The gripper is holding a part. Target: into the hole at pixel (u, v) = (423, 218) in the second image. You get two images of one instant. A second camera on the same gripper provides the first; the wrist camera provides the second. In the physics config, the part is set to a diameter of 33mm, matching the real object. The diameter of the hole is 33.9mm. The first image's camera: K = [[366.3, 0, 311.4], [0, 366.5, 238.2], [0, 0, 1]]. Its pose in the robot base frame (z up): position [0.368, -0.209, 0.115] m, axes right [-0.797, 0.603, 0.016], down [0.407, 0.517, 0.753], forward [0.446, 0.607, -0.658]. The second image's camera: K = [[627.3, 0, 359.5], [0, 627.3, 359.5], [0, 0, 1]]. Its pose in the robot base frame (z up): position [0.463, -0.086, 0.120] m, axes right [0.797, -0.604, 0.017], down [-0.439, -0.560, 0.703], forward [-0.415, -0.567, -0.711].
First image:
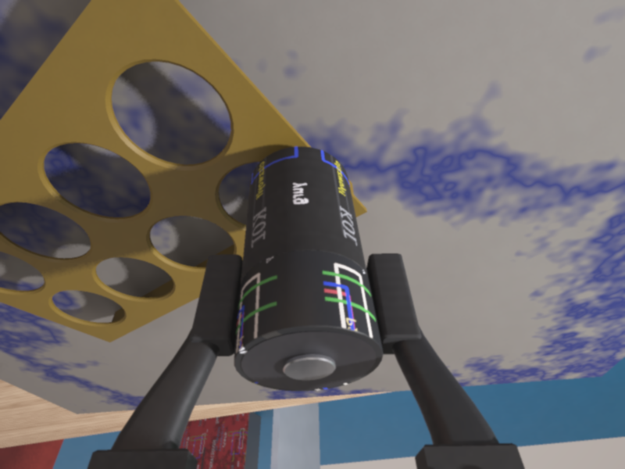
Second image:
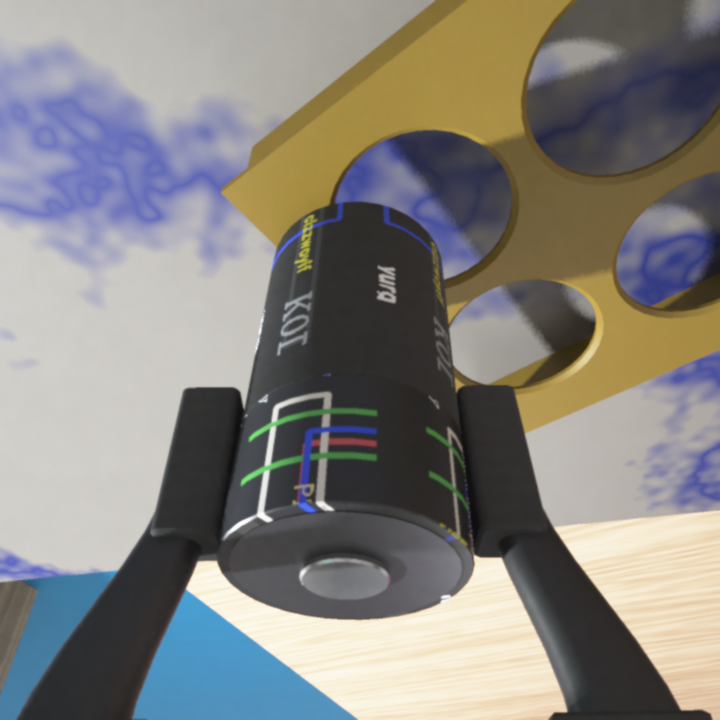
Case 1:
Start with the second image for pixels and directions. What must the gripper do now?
Swing the part's rear end 2° to the right, pivoting on its tip. Move the part 13 mm to the right and 8 mm toward the viewer. Then slide it straight in.
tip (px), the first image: (299,188)
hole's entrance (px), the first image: (265,201)
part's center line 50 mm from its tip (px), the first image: (306,320)
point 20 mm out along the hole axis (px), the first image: (261,243)
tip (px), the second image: (357,274)
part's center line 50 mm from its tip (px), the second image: (348,497)
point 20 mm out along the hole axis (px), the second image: (433,283)
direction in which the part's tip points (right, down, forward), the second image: [0.02, -0.72, 0.69]
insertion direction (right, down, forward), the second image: [-0.02, -0.70, 0.71]
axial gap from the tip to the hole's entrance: 4 mm
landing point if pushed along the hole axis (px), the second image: (357,261)
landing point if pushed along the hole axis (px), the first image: (299,180)
